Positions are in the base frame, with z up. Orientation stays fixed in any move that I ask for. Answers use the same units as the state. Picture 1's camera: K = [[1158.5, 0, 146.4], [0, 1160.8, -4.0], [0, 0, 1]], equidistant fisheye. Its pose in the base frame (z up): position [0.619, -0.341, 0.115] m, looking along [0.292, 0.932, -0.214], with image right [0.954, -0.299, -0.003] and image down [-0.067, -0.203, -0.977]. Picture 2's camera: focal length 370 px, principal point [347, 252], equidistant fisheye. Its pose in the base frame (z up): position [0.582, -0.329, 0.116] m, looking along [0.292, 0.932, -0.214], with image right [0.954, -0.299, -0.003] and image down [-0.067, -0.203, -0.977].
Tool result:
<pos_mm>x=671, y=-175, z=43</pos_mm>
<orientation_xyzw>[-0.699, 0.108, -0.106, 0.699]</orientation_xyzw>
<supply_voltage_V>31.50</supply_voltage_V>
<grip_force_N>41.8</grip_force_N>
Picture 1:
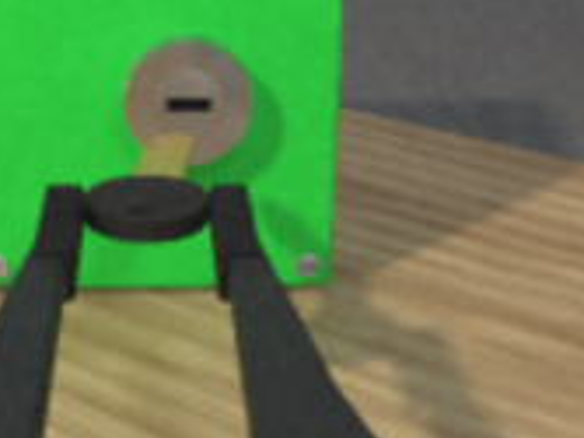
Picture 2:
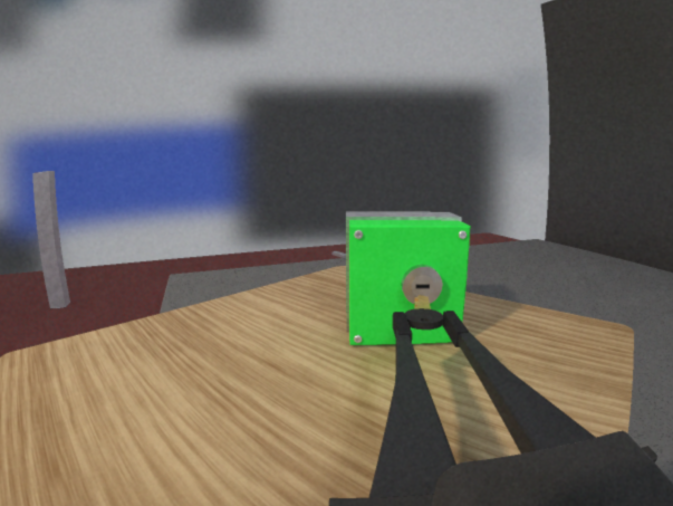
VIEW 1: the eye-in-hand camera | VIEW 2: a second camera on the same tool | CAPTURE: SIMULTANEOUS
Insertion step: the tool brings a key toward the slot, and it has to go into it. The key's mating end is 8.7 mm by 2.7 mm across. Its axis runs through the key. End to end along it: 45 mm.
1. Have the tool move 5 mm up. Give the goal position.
x=671, y=-175, z=48
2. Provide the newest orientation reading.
[-0.699, 0.108, -0.106, 0.699]
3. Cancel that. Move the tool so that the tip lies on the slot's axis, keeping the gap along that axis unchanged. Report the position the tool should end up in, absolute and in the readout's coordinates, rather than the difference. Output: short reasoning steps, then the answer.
Now at x=671, y=-175, z=43
Move by x=3, y=-1, z=4
x: 671 + 3 = 674
y: -175 - 1 = -176
z: 43 + 4 = 47
Answer: x=674, y=-176, z=47
